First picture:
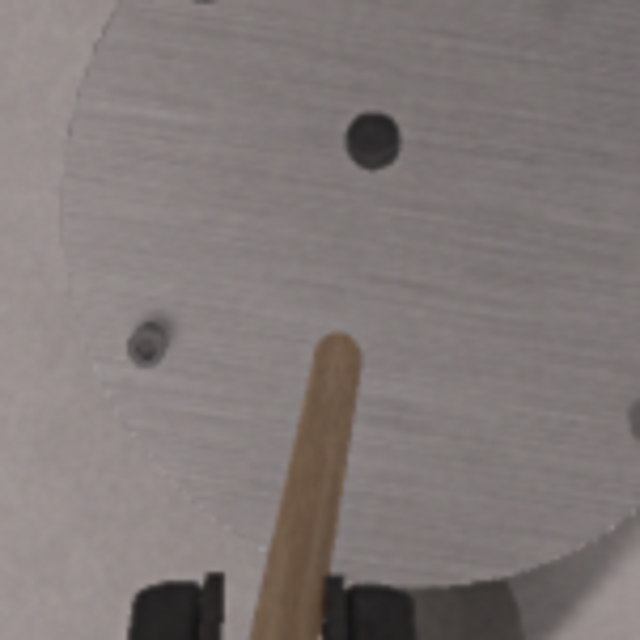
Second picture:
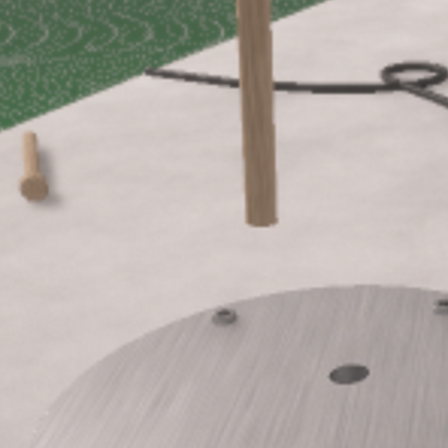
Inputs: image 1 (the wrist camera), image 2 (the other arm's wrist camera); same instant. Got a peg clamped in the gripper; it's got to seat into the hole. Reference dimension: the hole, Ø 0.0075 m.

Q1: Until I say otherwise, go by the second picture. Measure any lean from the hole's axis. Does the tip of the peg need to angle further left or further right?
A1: Further right

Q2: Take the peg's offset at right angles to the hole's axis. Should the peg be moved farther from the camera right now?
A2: No

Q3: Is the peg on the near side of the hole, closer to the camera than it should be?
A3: No

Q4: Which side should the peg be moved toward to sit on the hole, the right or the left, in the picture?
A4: right

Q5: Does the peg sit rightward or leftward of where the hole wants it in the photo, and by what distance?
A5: Leftward, 11.5 mm

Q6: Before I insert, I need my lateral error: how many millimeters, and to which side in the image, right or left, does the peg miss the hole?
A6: 11.5 mm, left

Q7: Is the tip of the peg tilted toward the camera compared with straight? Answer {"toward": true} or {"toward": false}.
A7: {"toward": true}
